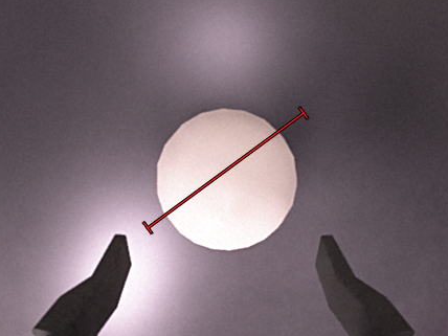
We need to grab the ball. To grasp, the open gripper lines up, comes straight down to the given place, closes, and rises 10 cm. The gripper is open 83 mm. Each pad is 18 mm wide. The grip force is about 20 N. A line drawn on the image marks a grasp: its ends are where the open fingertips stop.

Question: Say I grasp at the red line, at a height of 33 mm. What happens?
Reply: It's held firmly, and lifts cleanly.
